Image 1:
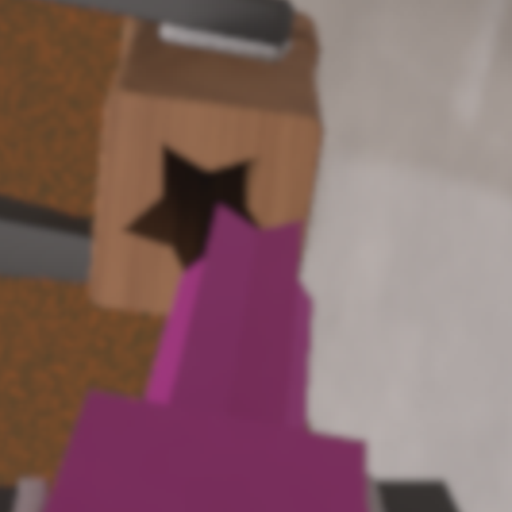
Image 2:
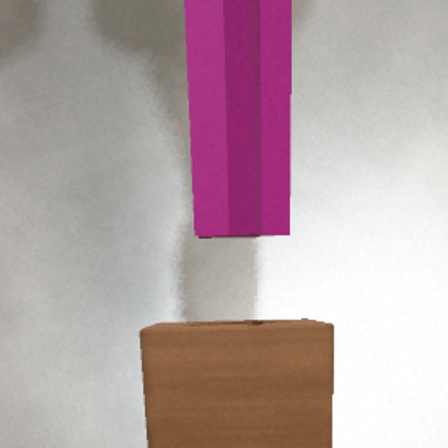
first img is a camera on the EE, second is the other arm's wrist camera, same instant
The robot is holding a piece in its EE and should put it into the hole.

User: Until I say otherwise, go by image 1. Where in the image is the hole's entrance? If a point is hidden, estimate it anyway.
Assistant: (202, 215)
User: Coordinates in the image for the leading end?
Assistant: (250, 267)
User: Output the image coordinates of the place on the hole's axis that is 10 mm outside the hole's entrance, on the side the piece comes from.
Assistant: (200, 239)
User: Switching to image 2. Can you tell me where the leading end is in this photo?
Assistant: (238, 236)
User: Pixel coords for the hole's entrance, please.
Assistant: (235, 323)
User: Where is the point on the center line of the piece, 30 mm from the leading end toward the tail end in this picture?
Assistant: (234, 46)
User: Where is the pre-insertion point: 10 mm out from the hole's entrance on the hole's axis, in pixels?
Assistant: (234, 265)
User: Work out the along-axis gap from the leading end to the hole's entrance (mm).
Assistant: 16 mm
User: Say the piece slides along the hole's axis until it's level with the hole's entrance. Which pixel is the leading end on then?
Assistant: (240, 321)
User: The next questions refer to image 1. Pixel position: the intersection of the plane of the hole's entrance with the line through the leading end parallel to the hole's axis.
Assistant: (251, 229)
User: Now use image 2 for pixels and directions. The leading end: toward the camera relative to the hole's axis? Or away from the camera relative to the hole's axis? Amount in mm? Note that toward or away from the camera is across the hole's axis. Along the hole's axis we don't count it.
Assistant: Away, 7 mm
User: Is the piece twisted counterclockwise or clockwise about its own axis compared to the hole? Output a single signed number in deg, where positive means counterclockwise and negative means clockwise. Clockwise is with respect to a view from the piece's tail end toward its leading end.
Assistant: -2
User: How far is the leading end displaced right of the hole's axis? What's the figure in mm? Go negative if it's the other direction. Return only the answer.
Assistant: 1
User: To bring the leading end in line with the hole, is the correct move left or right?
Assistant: Left
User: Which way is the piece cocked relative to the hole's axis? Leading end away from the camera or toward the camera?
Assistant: Away
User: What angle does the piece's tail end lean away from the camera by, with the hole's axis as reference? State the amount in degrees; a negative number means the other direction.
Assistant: -3
